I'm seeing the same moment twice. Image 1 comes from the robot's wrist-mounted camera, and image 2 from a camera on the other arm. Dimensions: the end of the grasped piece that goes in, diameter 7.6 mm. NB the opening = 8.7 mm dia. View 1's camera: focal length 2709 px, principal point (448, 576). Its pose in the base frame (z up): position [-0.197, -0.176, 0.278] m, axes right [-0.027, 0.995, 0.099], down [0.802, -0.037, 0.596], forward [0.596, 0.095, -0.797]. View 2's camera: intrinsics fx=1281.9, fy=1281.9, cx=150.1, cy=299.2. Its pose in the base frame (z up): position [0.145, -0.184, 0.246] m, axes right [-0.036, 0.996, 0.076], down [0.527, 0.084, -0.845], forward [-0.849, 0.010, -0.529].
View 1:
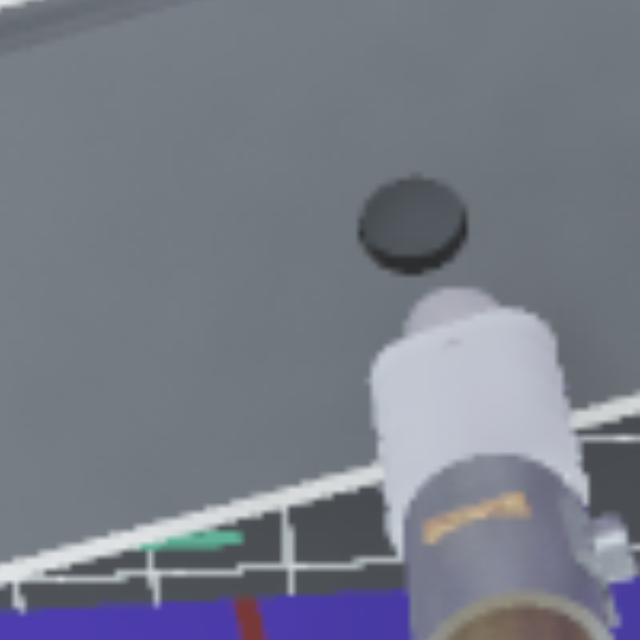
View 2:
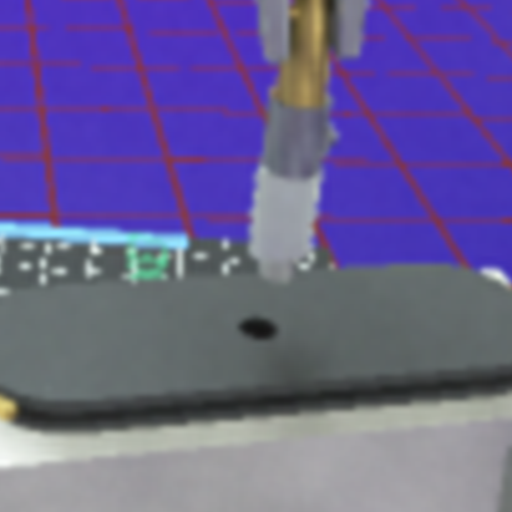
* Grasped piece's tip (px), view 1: (456, 328)
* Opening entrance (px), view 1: (413, 226)
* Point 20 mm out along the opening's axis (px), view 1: (438, 363)
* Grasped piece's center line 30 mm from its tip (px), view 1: (499, 570)
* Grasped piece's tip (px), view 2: (275, 272)
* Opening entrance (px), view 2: (258, 328)
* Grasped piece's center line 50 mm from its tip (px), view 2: (306, 51)
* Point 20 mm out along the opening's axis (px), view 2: (270, 249)
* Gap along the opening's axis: 14.7 mm
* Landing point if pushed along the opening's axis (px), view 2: (267, 330)
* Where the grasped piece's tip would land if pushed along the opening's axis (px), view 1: (437, 230)
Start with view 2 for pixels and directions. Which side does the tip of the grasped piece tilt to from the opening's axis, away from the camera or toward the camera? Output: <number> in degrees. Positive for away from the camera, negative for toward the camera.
0
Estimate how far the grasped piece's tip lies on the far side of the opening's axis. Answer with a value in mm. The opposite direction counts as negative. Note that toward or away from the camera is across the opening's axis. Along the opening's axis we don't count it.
-0.2
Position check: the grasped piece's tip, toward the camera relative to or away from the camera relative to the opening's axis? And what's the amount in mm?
Toward, 0.2 mm
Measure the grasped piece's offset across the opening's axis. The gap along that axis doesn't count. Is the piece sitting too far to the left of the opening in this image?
No
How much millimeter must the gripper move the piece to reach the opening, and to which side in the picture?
1.9 mm to the left
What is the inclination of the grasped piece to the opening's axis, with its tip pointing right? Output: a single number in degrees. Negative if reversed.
0
